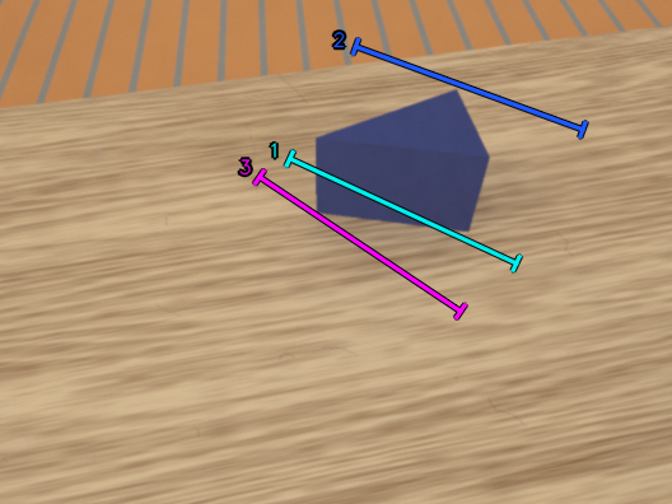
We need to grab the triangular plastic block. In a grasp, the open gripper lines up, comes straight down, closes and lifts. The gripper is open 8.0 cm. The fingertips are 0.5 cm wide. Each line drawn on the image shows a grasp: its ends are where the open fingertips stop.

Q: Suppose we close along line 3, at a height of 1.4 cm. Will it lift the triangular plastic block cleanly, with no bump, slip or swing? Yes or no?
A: No
